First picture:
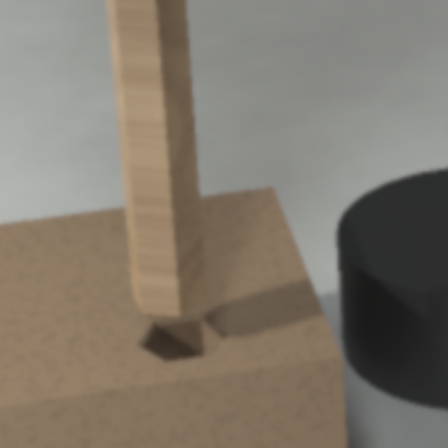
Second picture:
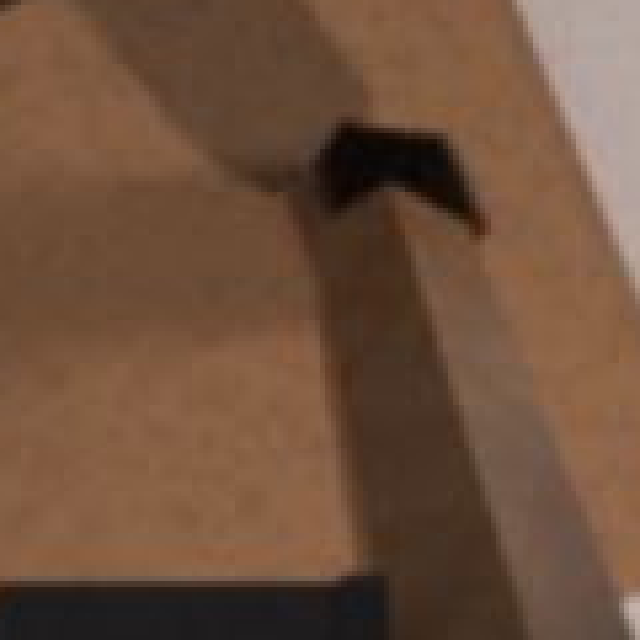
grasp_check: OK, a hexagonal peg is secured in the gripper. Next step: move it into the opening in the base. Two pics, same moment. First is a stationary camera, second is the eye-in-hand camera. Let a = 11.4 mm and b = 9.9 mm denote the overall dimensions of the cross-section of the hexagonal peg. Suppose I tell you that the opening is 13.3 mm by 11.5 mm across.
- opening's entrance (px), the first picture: [184, 337]
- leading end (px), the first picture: [170, 298]
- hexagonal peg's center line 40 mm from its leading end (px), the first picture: [151, 62]
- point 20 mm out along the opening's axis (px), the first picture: [173, 220]
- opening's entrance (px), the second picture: [382, 214]
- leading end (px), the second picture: [391, 270]
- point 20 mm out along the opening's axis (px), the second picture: [379, 316]
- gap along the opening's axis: 7 mm
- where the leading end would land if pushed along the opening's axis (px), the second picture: [391, 236]
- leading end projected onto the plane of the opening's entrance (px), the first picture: [174, 338]
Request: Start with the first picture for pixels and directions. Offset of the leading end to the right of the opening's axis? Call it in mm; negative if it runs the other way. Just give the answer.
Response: -2
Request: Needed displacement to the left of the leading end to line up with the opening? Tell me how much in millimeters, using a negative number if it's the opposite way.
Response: -2
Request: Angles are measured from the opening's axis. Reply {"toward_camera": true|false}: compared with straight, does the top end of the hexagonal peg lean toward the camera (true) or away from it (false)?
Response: {"toward_camera": true}
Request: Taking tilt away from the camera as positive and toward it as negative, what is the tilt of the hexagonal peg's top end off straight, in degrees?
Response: -5°
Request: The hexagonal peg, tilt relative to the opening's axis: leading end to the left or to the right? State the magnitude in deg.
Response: left, 1 deg
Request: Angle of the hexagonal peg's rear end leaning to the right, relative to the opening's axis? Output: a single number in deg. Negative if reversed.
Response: 1
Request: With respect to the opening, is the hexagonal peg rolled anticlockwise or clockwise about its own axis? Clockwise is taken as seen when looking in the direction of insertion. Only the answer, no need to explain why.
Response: clockwise
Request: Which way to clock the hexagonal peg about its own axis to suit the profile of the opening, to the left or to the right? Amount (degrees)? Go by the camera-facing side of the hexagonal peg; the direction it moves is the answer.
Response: right, 22 deg
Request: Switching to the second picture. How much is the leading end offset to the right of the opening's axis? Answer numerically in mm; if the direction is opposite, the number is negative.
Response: 1
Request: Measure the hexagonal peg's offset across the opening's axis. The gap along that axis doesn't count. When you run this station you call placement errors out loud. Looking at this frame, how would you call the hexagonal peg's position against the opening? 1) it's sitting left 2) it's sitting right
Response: 2
